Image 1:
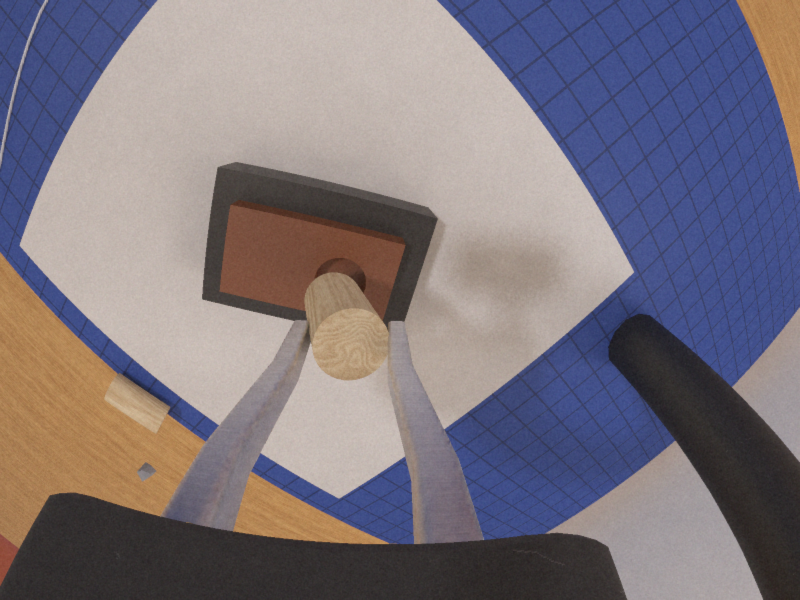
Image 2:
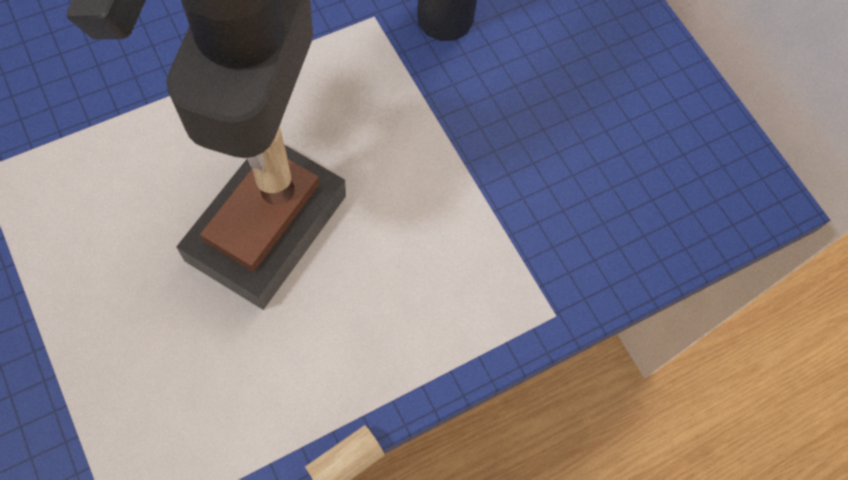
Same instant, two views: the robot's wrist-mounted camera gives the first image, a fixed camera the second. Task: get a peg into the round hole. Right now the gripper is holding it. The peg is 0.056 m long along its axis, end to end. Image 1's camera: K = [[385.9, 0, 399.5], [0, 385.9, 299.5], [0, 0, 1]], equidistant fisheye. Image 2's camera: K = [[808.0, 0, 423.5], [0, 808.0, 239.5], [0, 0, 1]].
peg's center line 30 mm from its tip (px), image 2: [267, 155]
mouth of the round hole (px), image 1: [340, 282]
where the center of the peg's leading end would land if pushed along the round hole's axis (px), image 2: [276, 192]
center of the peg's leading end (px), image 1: [333, 300]
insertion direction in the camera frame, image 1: [-0.09, -0.42, 0.90]
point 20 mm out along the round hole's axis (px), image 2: [275, 179]
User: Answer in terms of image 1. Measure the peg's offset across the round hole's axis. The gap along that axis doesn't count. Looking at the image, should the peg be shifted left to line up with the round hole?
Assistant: No
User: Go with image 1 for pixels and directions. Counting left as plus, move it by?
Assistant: -2.2 mm
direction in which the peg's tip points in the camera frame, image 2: [0.00, 0.58, 0.82]
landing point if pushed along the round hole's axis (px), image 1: [336, 282]
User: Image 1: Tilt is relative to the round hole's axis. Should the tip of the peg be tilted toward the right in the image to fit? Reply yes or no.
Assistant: yes
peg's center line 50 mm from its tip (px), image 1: [349, 339]
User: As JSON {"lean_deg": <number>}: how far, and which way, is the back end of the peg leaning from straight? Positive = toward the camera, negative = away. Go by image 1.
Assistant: {"lean_deg": 8.9}
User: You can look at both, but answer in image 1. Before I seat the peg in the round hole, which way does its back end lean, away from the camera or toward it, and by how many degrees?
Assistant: Toward the camera, by 8.9 degrees.
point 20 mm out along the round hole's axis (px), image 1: [338, 297]
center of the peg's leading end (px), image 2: [273, 179]
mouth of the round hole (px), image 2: [277, 189]
